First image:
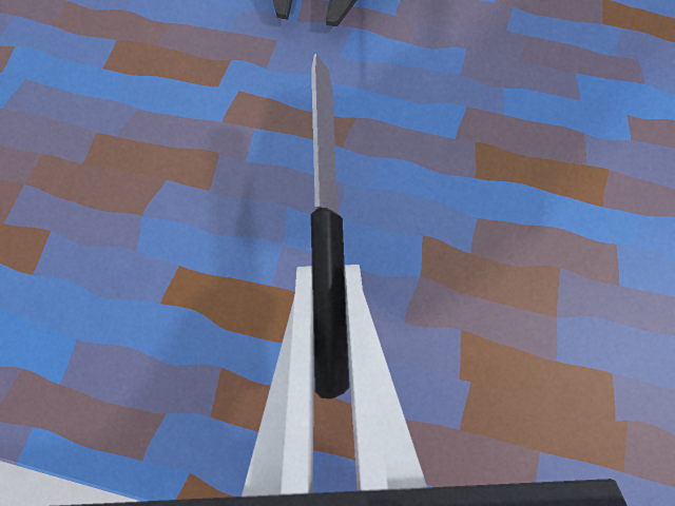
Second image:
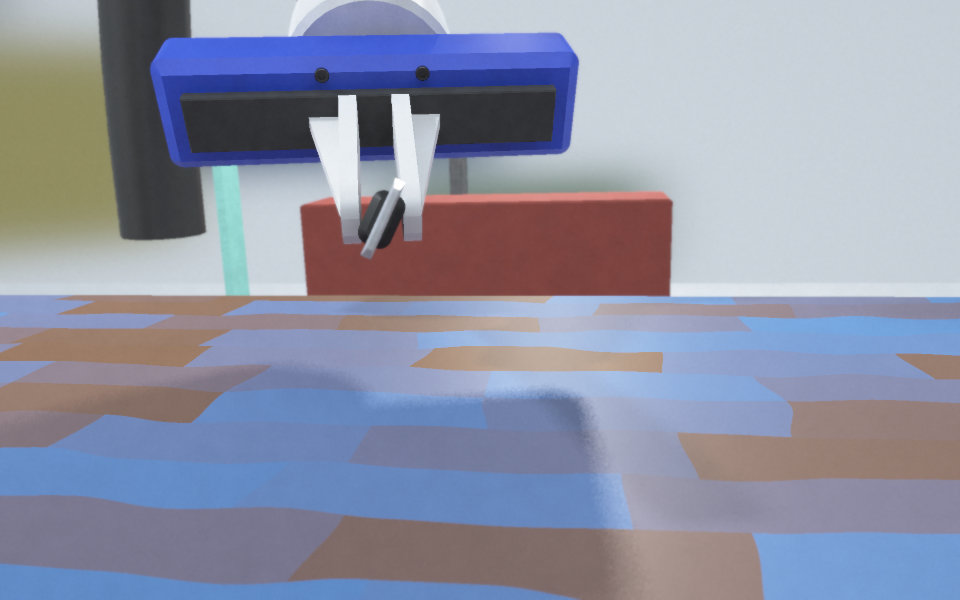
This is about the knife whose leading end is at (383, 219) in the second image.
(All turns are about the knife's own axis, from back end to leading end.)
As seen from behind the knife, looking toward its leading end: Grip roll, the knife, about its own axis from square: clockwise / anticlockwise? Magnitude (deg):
Anticlockwise, 28°

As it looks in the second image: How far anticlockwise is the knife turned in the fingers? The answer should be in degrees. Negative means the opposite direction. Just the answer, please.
-28

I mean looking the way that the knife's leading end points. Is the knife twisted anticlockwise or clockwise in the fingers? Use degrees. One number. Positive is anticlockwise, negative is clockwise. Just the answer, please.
28
